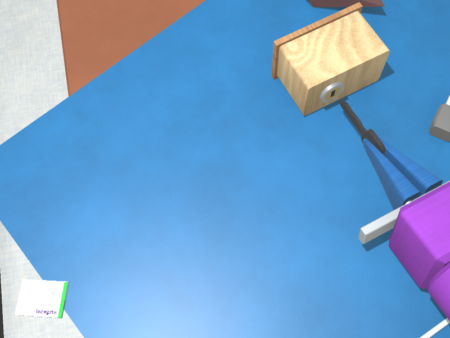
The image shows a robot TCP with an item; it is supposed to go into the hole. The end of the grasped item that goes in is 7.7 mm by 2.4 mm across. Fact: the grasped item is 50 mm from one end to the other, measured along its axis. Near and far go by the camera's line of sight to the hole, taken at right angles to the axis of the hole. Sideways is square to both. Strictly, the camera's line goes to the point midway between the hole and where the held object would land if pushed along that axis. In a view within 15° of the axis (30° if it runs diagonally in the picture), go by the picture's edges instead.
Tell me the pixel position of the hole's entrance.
[332, 93]
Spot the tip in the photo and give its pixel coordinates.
[340, 99]
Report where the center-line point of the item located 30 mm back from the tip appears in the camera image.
[364, 132]
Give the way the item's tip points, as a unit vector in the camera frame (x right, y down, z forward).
[-0.51, -0.81, 0.28]
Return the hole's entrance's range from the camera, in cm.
39.6 cm
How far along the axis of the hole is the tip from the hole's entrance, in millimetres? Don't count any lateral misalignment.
6.5 mm
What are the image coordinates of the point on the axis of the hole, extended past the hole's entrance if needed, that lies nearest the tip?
[337, 100]
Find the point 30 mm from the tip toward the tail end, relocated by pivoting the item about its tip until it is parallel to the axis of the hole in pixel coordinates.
[363, 131]
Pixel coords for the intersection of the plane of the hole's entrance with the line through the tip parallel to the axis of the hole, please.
[335, 92]
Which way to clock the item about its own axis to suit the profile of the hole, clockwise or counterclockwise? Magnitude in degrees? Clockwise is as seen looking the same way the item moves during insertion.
Hard to tell from this view: somewhere between 22° clockwise and 21° counterclockwise. I'd look again from closer, or from another side.
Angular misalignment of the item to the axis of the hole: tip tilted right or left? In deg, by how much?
left, 1°
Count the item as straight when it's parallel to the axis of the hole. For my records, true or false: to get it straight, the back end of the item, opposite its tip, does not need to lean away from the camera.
True
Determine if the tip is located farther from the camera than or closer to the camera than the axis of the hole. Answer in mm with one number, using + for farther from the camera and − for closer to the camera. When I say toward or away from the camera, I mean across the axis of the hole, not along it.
2.2
